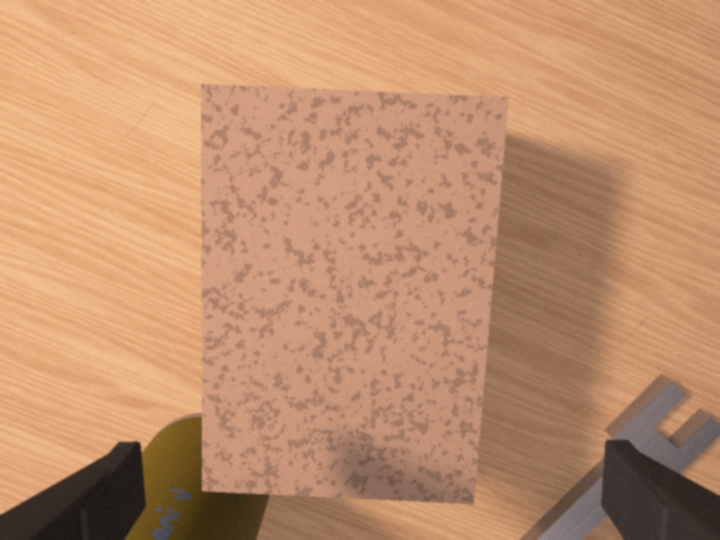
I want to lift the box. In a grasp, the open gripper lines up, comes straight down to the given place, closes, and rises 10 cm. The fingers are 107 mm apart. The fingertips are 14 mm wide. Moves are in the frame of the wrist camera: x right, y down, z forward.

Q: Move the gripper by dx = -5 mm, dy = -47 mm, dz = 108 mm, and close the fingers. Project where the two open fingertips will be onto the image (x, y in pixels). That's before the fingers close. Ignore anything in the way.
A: (226, 273) and (482, 270)

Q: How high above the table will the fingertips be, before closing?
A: 33 mm

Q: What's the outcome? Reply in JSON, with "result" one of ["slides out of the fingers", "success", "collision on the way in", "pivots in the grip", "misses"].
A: {"result": "success"}

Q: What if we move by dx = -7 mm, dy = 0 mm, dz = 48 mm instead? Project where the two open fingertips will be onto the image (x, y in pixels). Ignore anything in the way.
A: (177, 421) and (516, 420)

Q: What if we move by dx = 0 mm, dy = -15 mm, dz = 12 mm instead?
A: (161, 400) and (582, 398)

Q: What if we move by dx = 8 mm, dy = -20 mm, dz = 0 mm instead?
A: (179, 391) and (637, 388)

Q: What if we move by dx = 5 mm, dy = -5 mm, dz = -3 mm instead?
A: (160, 455) and (627, 453)

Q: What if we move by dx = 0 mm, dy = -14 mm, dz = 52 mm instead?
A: (203, 373) and (534, 371)

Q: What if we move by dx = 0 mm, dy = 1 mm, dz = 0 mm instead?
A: (144, 476) and (602, 475)

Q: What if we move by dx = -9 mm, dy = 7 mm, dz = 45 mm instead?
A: (167, 446) and (511, 445)
